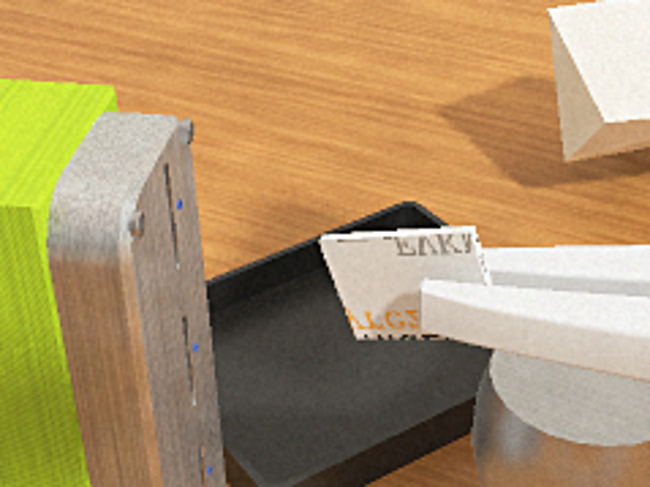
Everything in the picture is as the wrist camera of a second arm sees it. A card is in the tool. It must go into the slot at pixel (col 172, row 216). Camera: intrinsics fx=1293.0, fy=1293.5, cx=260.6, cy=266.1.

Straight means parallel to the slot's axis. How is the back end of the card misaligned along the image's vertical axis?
Tilted up

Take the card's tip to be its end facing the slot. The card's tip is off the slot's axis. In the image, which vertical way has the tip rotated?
Down

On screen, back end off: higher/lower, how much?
Higher, 6.8°

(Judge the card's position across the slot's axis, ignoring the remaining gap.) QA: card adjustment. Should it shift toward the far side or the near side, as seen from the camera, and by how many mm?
Near side, 7.2 mm

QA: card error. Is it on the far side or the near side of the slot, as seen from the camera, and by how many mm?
Far side, 7.2 mm

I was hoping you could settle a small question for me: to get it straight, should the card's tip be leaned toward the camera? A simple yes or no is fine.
Yes

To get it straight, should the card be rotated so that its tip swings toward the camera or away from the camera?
Toward the camera

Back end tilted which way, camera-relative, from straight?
Toward the camera.

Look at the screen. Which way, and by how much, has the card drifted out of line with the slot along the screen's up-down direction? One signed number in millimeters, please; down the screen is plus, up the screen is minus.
+11.4 mm

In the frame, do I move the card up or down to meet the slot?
up
